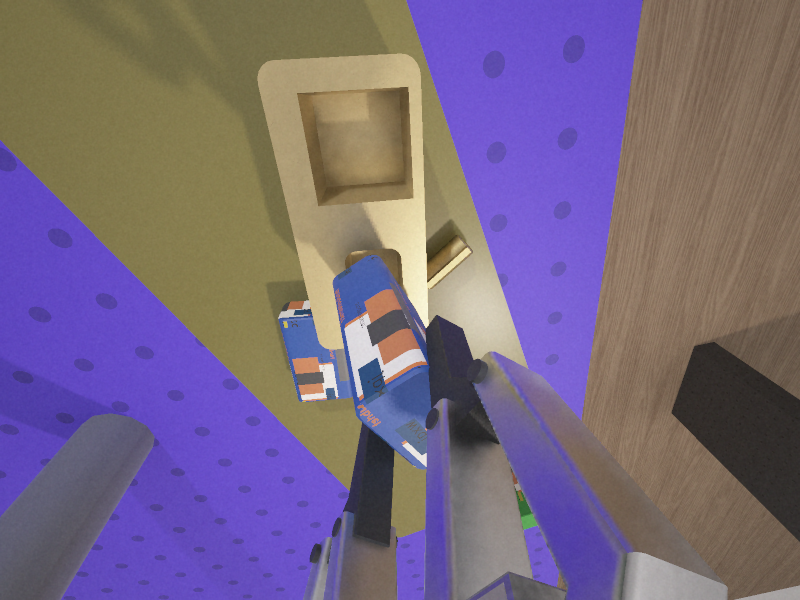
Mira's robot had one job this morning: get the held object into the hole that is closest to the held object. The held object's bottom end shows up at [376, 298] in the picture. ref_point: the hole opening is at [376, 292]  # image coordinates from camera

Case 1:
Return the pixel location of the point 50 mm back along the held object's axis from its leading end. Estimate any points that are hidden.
[402, 366]
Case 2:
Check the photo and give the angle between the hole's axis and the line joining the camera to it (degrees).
28°
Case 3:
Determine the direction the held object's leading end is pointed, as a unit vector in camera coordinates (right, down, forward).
[-0.27, -0.52, 0.81]
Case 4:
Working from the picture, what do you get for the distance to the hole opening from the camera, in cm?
17.9 cm
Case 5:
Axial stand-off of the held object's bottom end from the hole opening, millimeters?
11.0 mm
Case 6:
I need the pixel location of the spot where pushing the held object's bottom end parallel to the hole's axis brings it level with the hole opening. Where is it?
[376, 288]
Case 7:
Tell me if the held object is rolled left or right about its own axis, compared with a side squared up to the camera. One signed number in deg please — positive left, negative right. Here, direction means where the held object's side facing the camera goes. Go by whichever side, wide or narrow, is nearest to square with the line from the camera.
14
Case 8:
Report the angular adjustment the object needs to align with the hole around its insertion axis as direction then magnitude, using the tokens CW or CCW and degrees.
CW 26
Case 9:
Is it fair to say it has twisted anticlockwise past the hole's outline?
Yes
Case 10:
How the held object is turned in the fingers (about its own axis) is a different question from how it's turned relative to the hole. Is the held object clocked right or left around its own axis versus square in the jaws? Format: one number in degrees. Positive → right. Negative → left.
30
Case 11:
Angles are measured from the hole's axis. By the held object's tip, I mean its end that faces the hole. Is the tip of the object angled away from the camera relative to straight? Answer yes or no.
no
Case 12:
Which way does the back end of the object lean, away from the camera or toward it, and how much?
Away from the camera, 2 degrees.
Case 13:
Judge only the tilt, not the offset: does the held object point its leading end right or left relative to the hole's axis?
left
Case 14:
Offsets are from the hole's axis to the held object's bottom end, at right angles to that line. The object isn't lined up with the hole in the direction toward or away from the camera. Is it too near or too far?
Too near
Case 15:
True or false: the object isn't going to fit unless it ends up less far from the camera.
False
